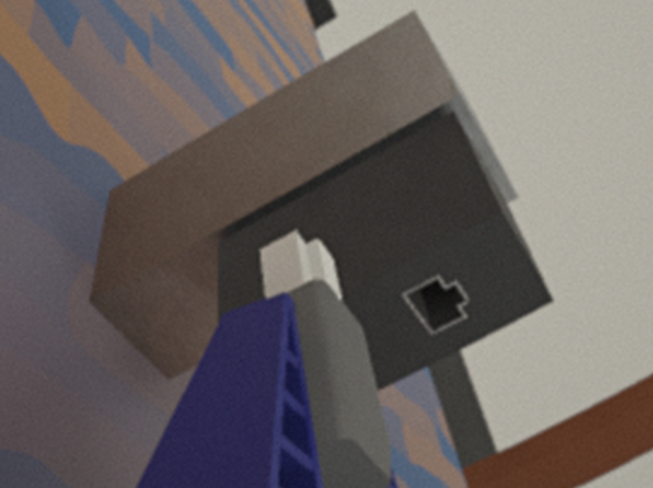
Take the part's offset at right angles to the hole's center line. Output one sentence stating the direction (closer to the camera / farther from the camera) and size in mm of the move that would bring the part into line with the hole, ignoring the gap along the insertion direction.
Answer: Move it 26 mm farther from the camera.

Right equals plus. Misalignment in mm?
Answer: -22 mm
